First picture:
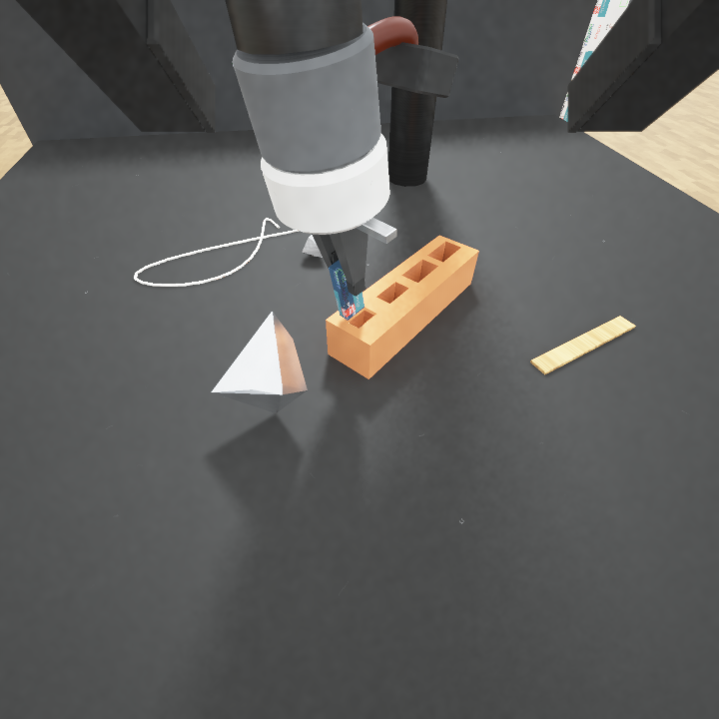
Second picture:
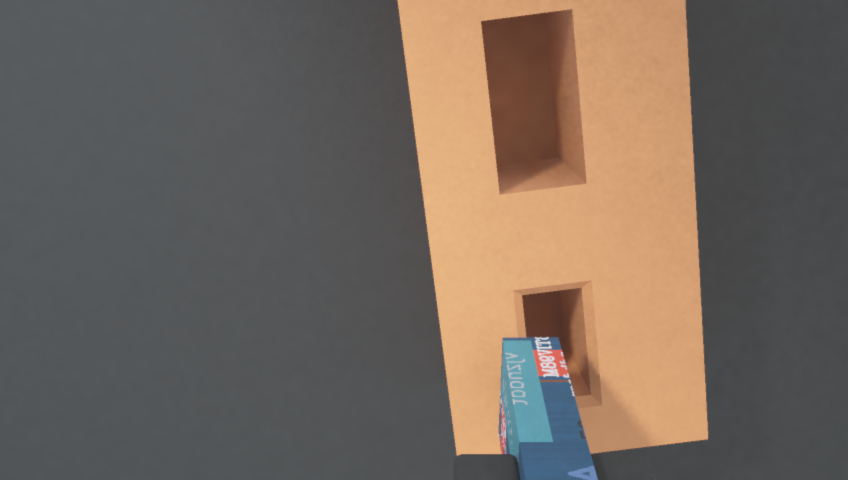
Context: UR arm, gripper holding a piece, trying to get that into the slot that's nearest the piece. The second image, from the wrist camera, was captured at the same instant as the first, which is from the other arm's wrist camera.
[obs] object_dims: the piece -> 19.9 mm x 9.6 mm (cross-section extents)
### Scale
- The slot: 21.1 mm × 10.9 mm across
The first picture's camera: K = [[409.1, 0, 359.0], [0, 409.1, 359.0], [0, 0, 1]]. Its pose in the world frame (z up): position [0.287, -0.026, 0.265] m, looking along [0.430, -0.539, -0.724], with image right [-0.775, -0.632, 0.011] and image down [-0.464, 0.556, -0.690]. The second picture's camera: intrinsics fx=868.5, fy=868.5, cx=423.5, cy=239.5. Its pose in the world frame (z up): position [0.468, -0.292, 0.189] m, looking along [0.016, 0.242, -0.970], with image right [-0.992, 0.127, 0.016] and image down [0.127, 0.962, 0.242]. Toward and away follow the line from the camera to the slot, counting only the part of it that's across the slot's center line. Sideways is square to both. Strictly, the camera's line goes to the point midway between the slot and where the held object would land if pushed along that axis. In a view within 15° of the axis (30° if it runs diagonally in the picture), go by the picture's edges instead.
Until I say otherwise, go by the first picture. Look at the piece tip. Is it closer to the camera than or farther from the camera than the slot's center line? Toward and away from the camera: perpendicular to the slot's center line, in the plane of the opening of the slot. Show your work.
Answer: The first picture: tip at [352, 311], slot at [361, 317]
The second picture: tip at [527, 386], slot at [558, 349]
Let g be the gap along the axis, d the offset away from the first picture's camera, and s the offset to the right in the first picture
s ≈ -7.8 mm
In the first picture it looks 4.9 mm out along the axis: 0.76 g + 0.65 d + 0.01 s = 4.9
In the second picture it looks 3.8 mm out along the axis: 0.39 g - 0.86 d - 0.34 s = 3.8
Solving: g = 5.5 mm, d = 1.2 mm
Answer: Farther

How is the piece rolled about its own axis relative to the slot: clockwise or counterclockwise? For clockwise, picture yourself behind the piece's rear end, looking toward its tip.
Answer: Clockwise

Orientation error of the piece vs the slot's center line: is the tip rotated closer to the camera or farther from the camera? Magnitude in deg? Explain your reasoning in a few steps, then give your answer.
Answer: Tip at [352, 311]
20 mm back along its center line: [348, 293]
If it were straight, that would be at [352, 291]
The difference has a component of 1.7 px closer to the camera
At about 0.77 px/mm, that's 1.7 / 0.77 = 2.2 mm
Its rear end leans asin(2.2 / 20) = 6° that way, so its tip points farther from the camera
Answer: Farther, 6 degrees

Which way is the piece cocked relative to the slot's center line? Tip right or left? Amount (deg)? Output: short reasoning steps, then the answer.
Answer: Tip at [352, 311]
20 mm back along its center line: [348, 293]
If it were straight, that would be at [352, 291]
The difference has a component of 3.4 px left
At about 1.26 px/mm, that's 3.4 / 1.26 = 2.7 mm
Its rear end leans asin(2.7 / 20) = 8° that way, so its tip points right
Answer: Right, 8 degrees

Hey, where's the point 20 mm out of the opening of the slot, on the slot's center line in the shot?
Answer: [361, 298]

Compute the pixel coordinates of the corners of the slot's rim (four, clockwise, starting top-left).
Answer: [348, 320], [364, 308], [374, 313], [358, 326]

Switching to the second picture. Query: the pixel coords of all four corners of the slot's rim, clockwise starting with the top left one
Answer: [523, 297], [583, 290], [592, 398], [534, 405]

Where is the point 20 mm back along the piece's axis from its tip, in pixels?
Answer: [541, 457]

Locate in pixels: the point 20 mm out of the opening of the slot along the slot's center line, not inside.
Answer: [579, 394]

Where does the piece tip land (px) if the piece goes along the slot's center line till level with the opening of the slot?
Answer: [523, 374]

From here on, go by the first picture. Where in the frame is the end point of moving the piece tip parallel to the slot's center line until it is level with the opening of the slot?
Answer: [352, 316]

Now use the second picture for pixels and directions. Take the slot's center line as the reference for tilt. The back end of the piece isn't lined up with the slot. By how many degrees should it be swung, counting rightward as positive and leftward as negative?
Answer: +4°

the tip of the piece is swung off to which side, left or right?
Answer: right
